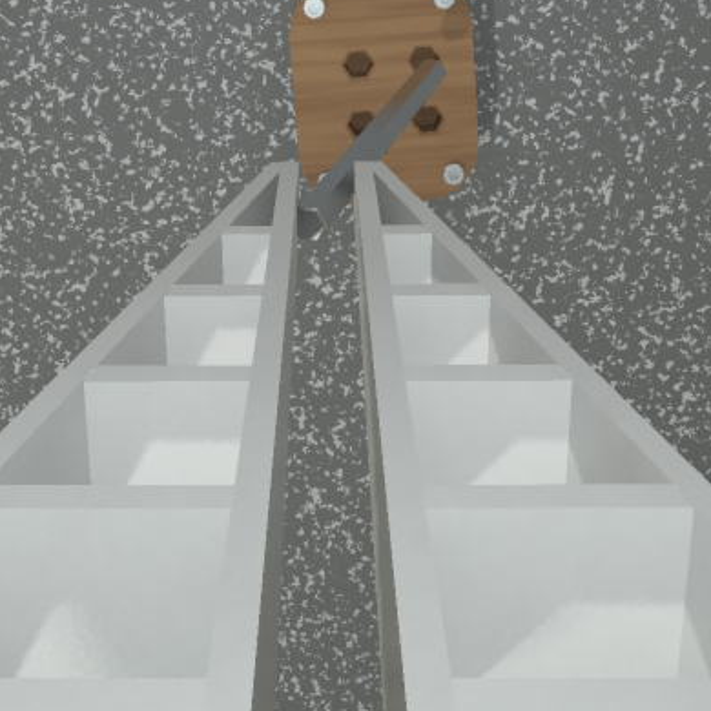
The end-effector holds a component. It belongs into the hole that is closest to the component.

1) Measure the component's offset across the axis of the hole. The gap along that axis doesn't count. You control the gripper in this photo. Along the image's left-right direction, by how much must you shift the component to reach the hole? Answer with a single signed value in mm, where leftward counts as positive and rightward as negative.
+1 mm
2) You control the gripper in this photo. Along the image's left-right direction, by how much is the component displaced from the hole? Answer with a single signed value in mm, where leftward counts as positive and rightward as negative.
-1 mm
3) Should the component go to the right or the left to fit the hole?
It should go to the left.
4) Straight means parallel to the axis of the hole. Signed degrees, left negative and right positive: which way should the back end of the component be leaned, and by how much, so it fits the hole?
+19°
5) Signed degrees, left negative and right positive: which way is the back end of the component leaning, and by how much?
-19°
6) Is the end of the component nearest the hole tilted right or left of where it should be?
right
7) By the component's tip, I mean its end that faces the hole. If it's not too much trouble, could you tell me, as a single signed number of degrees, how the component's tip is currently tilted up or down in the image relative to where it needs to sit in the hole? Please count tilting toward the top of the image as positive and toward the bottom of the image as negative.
+7°
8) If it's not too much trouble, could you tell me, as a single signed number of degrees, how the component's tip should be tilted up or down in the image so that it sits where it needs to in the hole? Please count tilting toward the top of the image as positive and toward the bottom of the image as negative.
-7°
